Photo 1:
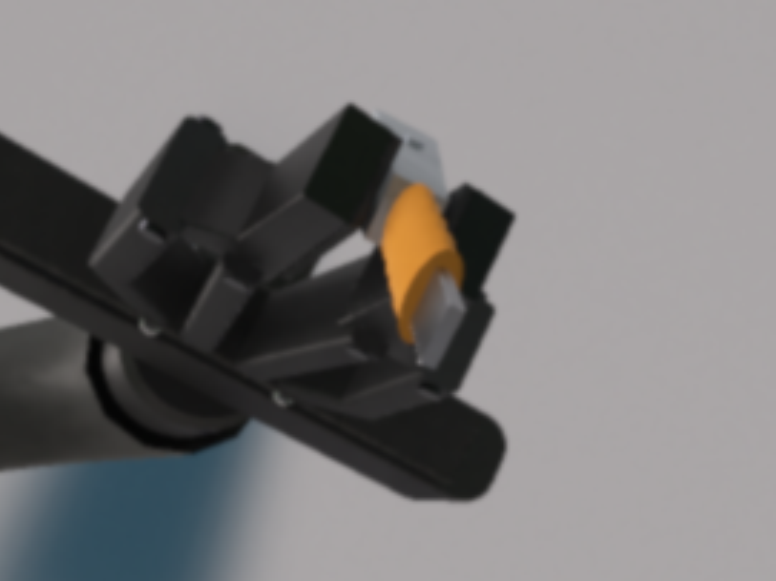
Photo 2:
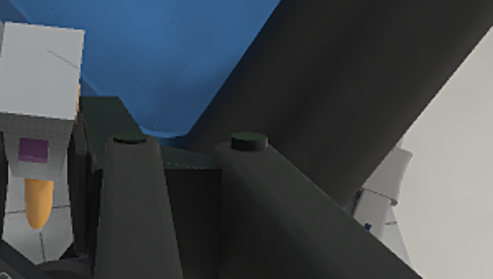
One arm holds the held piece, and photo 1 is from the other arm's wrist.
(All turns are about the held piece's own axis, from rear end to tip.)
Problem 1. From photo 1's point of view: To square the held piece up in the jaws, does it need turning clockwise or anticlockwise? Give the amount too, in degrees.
Clockwise, 7 deg
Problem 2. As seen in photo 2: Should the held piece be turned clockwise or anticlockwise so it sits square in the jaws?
Anticlockwise
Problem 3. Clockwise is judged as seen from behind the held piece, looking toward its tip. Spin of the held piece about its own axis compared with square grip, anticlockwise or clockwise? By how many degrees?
Clockwise, 7 deg
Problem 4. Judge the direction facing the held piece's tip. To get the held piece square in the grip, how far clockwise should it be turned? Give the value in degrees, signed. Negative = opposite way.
7
